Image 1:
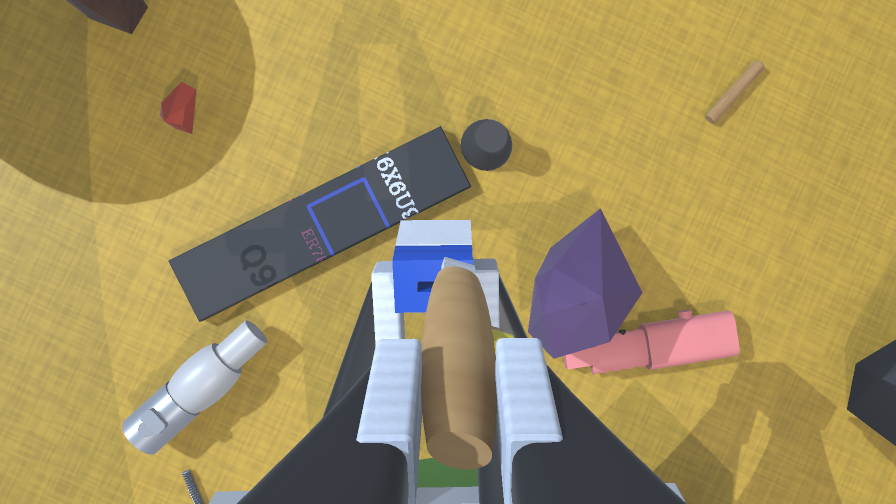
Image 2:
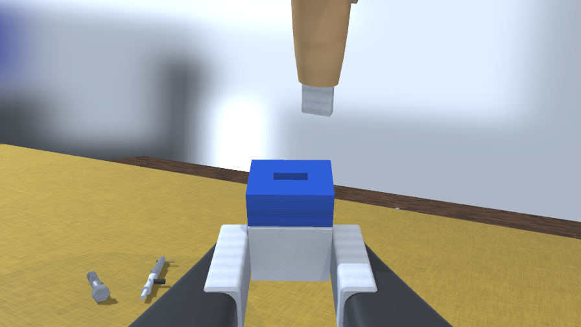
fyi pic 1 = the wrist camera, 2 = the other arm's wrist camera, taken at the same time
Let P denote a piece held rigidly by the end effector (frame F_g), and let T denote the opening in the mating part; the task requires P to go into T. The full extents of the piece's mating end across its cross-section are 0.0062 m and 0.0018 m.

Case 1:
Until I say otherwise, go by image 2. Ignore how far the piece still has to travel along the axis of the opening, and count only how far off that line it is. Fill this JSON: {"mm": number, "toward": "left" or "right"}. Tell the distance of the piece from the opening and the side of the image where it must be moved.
{"mm": 5, "toward": "left"}

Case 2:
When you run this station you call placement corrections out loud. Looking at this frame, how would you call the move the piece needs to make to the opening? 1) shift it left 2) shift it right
1

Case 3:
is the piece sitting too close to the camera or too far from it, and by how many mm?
too far from the camera, 9 mm

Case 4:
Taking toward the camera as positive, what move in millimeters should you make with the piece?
9 mm

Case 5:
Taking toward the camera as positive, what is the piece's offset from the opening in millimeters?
-9 mm

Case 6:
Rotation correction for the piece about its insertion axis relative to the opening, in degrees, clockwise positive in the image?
-18.4

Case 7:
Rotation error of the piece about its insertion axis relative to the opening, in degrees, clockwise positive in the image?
+18.4

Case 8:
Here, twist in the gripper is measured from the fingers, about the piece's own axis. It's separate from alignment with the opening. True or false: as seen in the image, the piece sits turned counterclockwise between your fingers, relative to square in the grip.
False
